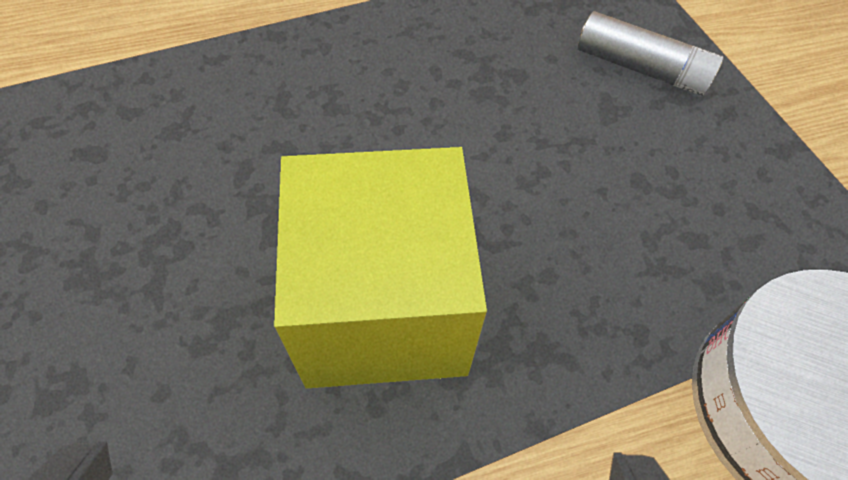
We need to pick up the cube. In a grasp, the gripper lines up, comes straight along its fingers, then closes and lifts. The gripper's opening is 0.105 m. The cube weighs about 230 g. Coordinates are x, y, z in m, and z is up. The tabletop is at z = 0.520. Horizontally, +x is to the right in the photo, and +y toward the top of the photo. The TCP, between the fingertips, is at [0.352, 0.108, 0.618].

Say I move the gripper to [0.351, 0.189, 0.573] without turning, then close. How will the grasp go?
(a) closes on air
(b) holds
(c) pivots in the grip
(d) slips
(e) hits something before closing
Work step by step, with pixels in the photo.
Open fingertips: [228, 234] and [533, 242]
Their height above the table: 0.053 m
Way in: clear.
The fingers overlap it by 0.022 m from their tips.
Width at the pads: 0.065 m
Once gripped, the pads press on it about 5° from head-on.
Weight: about 230 g
Center of mass: [380, 273]
The pads can hold that.
Answer: b

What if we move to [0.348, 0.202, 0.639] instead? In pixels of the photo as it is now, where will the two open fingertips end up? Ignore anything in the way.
[158, 63] and [562, 75]

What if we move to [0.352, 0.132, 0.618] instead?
[138, 348] and [593, 358]
